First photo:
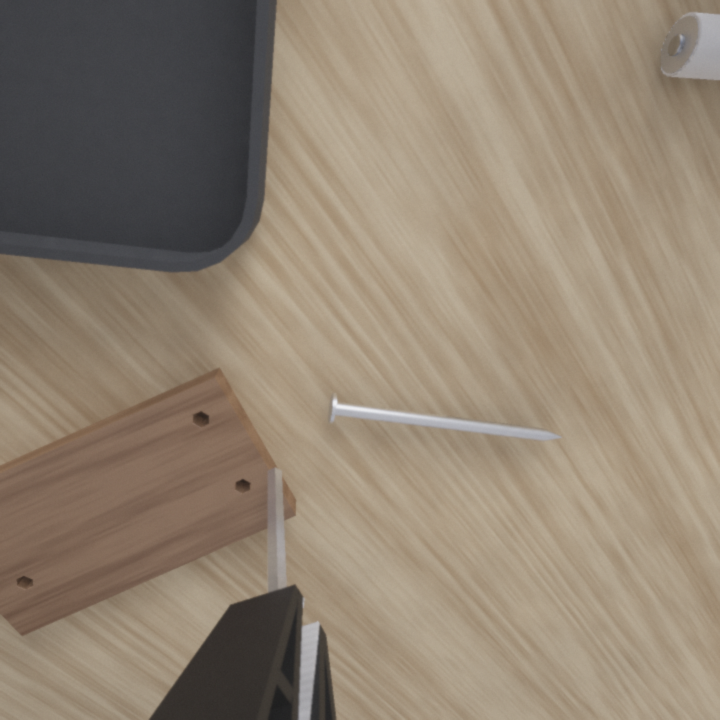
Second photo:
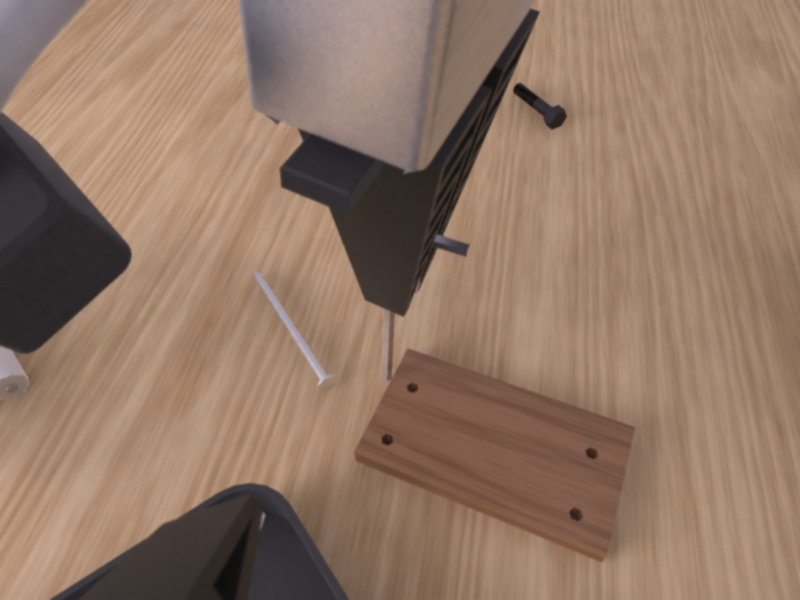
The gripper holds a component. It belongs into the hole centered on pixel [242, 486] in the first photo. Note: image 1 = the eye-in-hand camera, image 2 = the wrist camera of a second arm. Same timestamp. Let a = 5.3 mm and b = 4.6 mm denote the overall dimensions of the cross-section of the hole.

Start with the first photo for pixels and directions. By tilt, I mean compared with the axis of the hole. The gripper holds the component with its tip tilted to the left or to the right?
The tip is tilted to the left.

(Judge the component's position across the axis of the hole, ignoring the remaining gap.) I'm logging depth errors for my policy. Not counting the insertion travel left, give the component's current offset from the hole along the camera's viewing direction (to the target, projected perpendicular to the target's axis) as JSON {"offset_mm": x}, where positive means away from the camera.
{"offset_mm": -7.4}

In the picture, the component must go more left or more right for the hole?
More left

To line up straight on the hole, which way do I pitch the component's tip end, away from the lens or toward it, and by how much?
Away from the lens, 7.6°

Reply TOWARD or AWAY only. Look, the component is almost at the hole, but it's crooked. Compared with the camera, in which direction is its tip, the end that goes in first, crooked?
TOWARD
